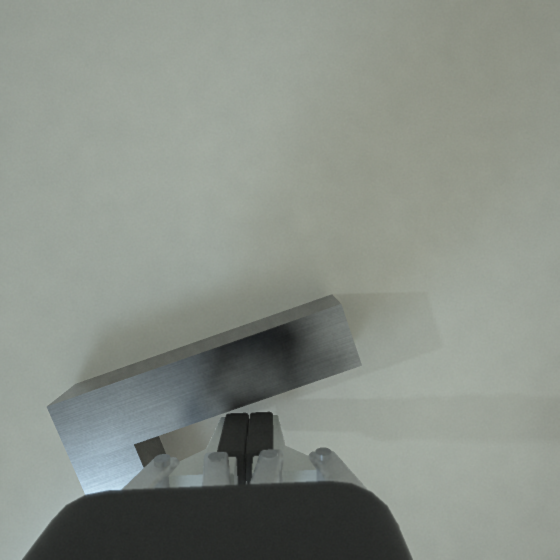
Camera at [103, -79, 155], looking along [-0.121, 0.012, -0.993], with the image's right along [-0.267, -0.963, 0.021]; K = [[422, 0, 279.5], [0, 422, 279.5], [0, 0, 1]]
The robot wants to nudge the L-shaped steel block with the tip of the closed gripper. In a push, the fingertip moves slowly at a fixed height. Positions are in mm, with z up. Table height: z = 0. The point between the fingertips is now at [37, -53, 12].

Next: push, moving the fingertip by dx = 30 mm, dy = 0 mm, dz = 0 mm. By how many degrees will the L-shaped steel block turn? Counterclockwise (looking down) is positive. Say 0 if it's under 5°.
20

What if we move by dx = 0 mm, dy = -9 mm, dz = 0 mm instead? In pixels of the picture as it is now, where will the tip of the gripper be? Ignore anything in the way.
[275, 421]
